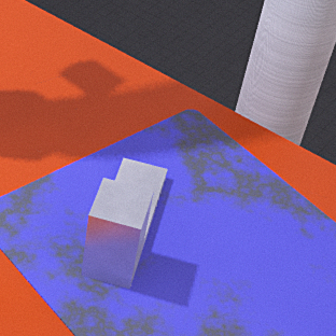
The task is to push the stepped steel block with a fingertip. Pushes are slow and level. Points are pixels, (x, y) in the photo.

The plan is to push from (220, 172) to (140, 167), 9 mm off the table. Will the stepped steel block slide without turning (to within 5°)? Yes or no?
No
